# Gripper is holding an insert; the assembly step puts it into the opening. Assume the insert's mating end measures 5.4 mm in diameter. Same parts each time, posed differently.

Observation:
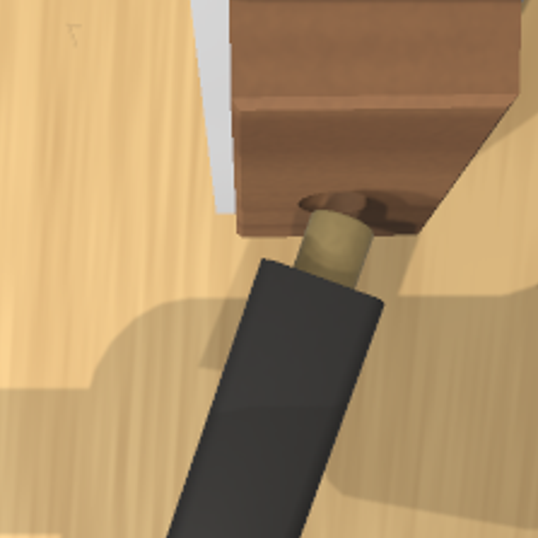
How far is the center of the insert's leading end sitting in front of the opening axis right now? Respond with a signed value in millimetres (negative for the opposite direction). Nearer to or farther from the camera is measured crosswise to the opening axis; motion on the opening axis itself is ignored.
3.5
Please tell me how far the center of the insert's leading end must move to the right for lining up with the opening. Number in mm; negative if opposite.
-0.7
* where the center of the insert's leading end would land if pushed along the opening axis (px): (343, 189)

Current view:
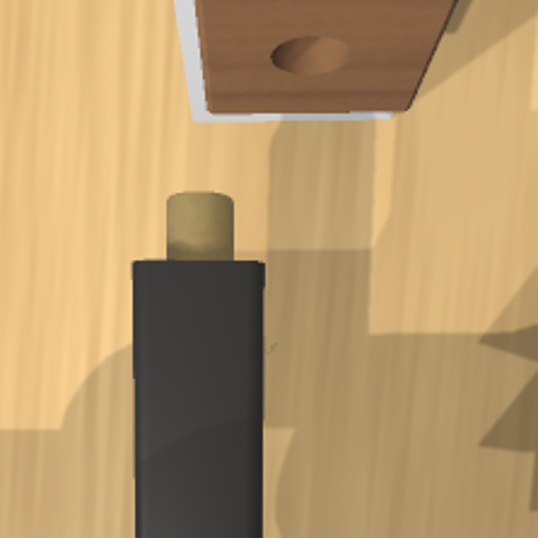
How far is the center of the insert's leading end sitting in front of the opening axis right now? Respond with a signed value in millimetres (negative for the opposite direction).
-3.1
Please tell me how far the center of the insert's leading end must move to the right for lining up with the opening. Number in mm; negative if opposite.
8.7
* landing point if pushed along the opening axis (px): (198, 76)

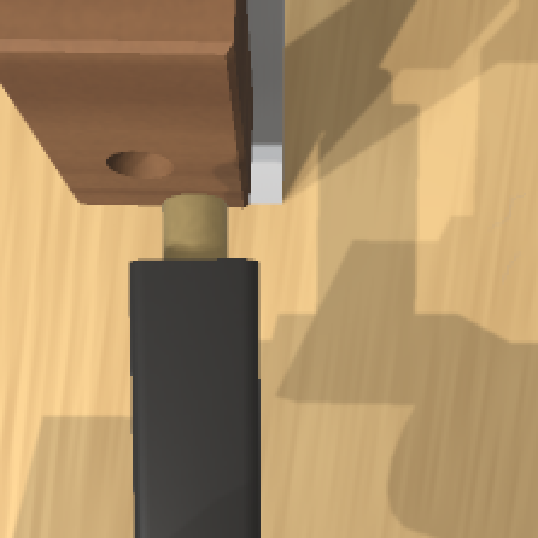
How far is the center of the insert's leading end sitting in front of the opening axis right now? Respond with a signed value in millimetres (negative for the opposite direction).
8.1
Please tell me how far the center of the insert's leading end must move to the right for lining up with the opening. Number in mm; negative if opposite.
-4.8
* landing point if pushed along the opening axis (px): (197, 131)
